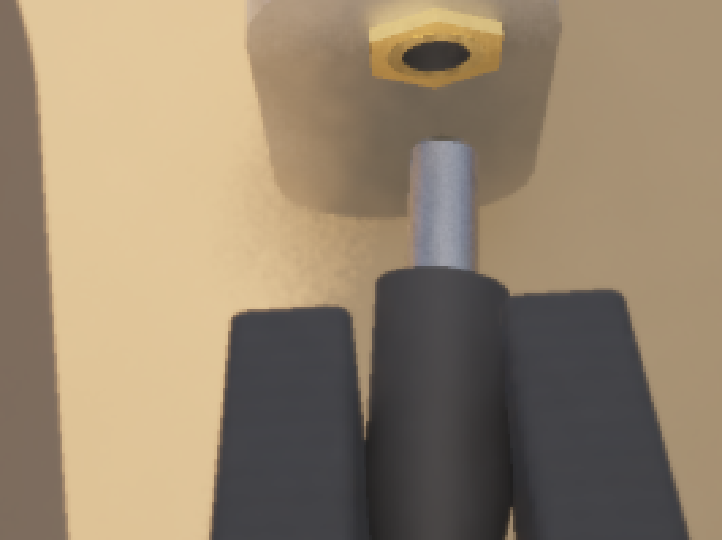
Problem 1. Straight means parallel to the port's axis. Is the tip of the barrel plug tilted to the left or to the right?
The tip is tilted to the right.
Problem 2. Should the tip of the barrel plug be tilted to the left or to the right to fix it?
The tip should be tilted to the left.
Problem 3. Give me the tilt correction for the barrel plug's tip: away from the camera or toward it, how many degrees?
Toward the camera, 2°
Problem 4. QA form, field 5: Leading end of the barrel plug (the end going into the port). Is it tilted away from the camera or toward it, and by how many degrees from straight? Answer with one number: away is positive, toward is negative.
2°
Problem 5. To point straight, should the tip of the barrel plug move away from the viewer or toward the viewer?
toward
